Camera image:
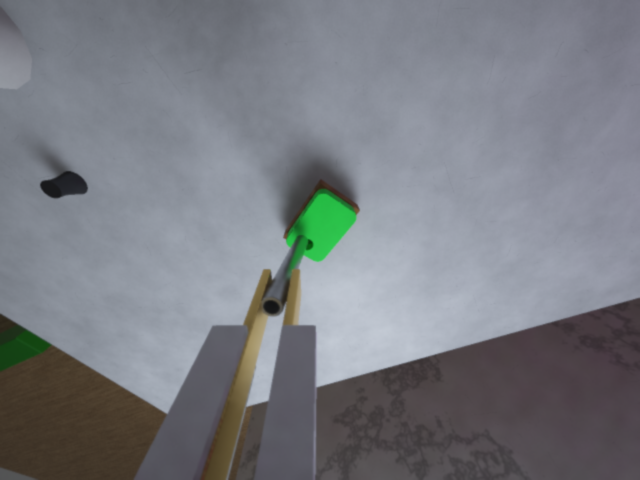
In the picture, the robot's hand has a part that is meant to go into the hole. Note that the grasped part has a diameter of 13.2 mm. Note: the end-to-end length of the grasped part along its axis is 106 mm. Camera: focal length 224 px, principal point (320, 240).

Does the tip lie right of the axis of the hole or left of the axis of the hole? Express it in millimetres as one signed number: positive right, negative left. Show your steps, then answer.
Tip at (301, 241), hole at (306, 244)
Gap along the axis ≈ 6.2 mm
Pushed straight in, it lands at (302, 238)
Its miss has a component of 5.6 px left
Scale that way ≈ 0.98 px/mm
Offset = 5.6 / 0.98 = 5.7 mm
Answer: -5.7

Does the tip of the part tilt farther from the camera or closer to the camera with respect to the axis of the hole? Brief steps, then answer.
If it were straight, the part would be seen about 30° from end-on
It's seen about 22° from end-on
Its tail end leans 30 - 22 = 8° closer to the camera, so its tip points farther from the camera
Answer: Farther

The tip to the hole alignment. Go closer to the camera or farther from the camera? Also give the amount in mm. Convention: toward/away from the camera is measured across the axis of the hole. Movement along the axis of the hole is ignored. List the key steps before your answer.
Tip at (301, 241), hole at (306, 244)
Gap along the axis ≈ 6.2 mm
Pushed straight in, it lands at (302, 238)
Its miss has a component of 5.9 px closer to the camera
Scale that way ≈ 0.85 px/mm
Offset = 5.9 / 0.85 = 6.9 mm
Answer: 6.9 mm farther

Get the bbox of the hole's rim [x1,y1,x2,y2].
[300, 238, 313, 250]

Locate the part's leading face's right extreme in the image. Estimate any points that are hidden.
(308, 242)

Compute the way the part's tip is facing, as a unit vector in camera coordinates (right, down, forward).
[0.08, -0.33, 0.94]

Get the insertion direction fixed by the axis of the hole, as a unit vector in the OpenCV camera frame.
[0.00, -0.48, 0.87]

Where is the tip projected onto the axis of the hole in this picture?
(306, 247)

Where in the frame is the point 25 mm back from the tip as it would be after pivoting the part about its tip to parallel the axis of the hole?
(299, 254)
